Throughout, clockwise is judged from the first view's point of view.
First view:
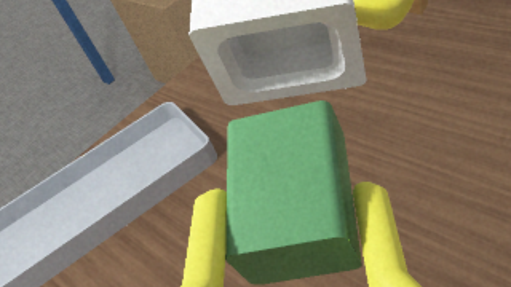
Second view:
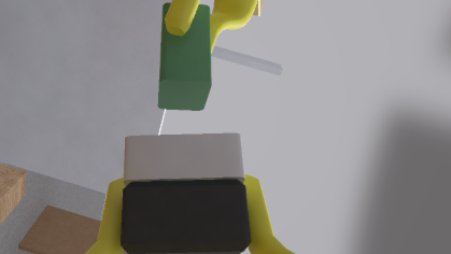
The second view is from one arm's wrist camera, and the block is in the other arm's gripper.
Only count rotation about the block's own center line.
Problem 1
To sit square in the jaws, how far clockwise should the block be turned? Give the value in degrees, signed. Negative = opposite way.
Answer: 16

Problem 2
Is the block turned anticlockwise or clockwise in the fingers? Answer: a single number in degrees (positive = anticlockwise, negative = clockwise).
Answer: 16
